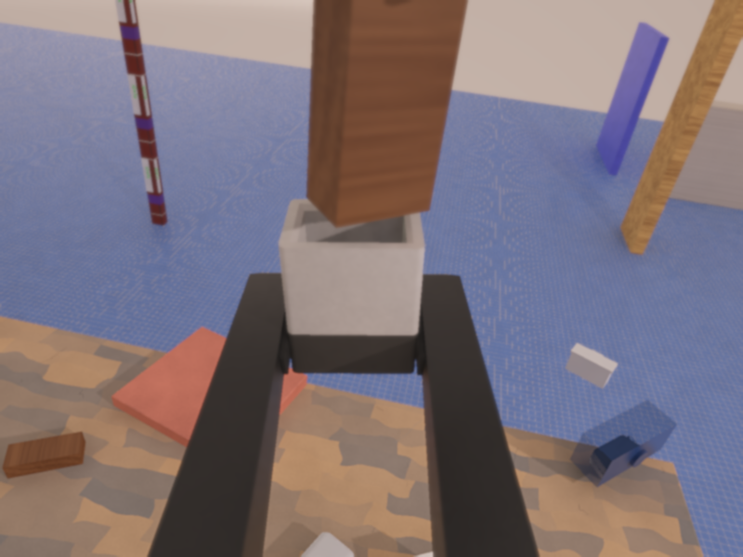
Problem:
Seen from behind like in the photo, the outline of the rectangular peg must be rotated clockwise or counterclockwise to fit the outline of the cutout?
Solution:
clockwise
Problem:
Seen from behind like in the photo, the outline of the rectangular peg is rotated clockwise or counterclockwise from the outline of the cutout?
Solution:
counterclockwise
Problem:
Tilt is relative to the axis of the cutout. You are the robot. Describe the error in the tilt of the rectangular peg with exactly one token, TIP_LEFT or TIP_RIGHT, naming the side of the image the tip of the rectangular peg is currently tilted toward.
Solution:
TIP_LEFT
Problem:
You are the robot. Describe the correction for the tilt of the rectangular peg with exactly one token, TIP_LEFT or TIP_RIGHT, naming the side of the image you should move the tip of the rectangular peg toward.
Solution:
TIP_RIGHT
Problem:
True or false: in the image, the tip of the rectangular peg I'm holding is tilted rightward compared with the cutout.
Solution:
False
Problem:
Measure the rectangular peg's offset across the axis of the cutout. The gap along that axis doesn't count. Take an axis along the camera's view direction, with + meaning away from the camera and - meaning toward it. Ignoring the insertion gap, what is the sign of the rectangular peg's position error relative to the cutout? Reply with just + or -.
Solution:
-
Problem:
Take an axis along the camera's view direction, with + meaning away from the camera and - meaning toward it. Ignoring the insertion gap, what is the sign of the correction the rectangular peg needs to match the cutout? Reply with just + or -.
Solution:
+
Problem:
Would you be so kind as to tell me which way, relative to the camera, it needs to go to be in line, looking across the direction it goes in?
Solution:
Away from the camera
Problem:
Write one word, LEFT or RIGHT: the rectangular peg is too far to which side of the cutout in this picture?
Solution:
RIGHT
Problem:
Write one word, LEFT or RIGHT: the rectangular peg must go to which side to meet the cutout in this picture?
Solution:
LEFT
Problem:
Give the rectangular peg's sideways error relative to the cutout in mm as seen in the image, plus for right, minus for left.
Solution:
+2.2 mm
